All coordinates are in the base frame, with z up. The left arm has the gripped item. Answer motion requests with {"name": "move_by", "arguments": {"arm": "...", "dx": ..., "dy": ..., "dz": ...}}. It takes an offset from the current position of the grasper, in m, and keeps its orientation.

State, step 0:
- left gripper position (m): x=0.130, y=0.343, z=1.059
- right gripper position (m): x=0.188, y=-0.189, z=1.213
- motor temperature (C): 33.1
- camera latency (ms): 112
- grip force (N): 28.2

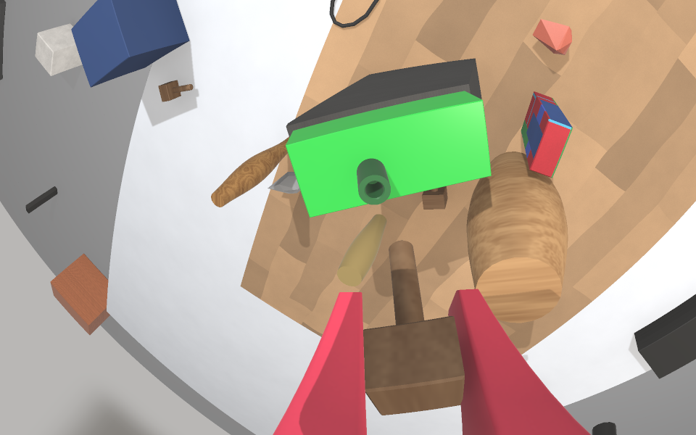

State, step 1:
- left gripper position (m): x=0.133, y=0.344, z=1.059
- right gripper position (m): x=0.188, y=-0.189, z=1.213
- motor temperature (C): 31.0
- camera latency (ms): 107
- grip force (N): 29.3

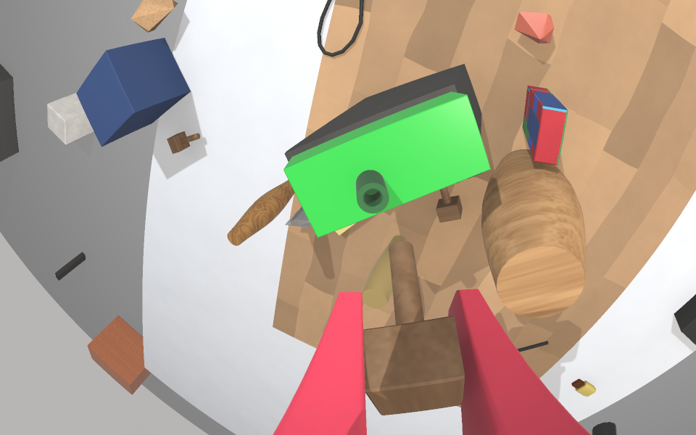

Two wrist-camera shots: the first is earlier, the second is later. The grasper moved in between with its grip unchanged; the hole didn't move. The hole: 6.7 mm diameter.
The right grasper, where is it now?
x=0.188, y=-0.189, z=1.213
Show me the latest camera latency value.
107 ms
